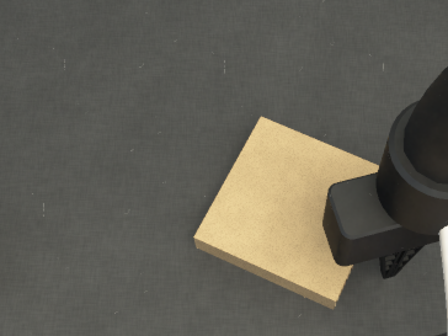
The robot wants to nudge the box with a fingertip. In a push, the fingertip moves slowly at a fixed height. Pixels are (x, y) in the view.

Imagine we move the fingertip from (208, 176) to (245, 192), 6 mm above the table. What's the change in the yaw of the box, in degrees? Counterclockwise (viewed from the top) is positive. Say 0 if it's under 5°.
0
